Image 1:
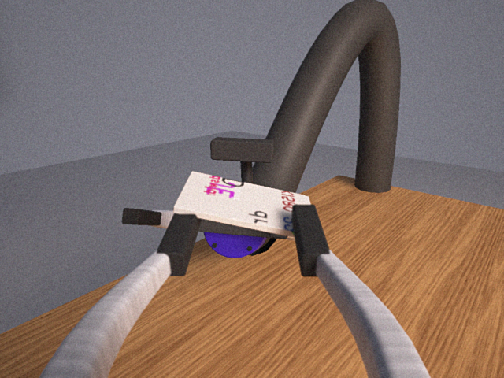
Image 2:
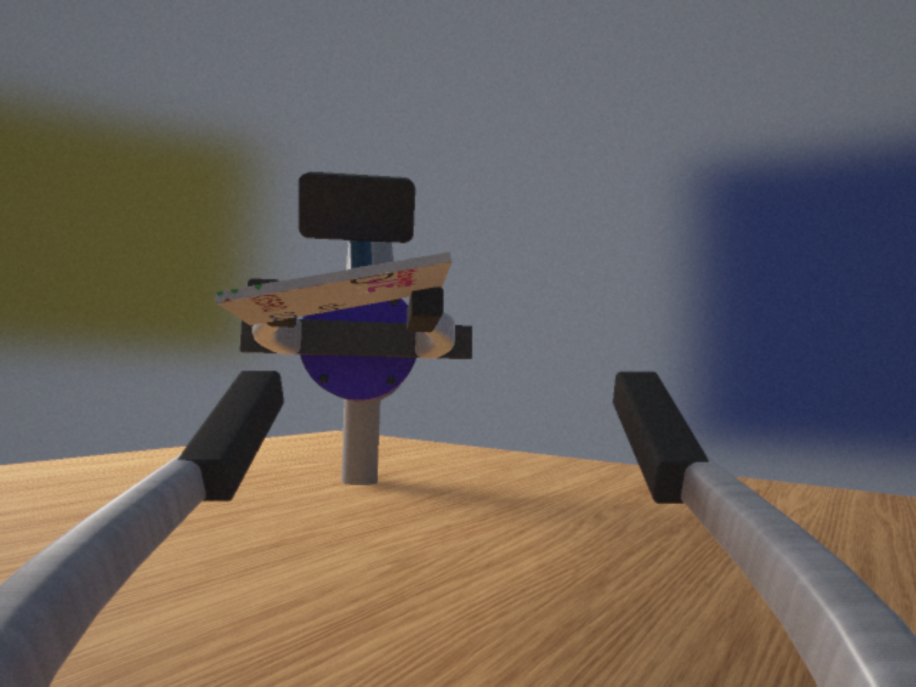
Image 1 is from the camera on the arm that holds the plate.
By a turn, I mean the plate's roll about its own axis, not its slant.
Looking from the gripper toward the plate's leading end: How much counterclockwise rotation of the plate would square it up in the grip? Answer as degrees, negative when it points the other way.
13

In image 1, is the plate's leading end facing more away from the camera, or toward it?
Away

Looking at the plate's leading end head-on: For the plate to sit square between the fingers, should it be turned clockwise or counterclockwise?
Clockwise

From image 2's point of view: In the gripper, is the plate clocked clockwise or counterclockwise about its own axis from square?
Counterclockwise

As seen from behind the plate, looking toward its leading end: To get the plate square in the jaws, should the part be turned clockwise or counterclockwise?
Counterclockwise
